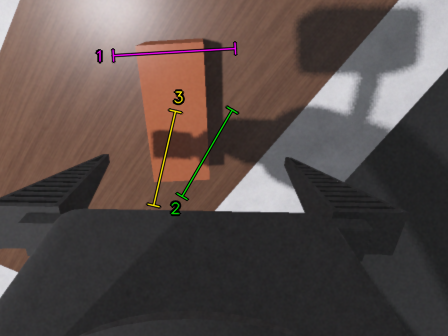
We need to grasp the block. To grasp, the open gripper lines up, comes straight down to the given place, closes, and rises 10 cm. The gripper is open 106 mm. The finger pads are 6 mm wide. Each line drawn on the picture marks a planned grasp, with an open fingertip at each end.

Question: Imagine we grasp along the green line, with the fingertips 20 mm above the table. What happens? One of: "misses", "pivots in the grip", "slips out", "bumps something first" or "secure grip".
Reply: slips out
